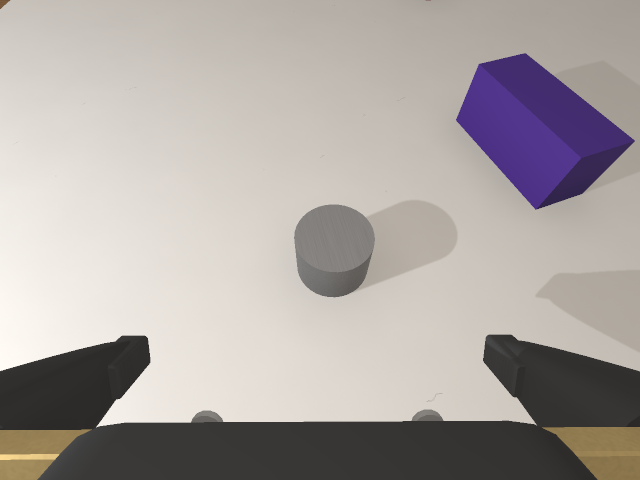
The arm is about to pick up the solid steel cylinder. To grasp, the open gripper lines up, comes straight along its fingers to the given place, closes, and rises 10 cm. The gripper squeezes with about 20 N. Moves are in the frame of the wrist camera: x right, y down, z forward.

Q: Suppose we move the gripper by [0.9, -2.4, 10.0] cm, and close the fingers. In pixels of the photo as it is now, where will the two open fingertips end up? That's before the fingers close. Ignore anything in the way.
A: [248, 255] and [417, 255]

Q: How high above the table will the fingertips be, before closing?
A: 2.8 cm

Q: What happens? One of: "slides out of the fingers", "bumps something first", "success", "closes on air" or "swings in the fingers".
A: success

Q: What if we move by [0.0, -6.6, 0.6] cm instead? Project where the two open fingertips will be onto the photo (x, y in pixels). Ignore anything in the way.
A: [158, 134] and [475, 134]

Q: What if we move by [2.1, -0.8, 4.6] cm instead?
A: [251, 296] and [481, 295]

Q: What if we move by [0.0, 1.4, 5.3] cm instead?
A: [207, 342] and [428, 341]

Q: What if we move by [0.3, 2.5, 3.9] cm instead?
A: [202, 380] and [445, 379]

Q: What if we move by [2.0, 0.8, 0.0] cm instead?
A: [215, 374] and [548, 373]

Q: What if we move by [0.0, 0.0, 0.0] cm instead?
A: [151, 349] and [485, 348]

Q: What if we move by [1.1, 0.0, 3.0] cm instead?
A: [217, 324] and [476, 324]

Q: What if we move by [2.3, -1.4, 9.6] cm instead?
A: [272, 272] and [444, 271]
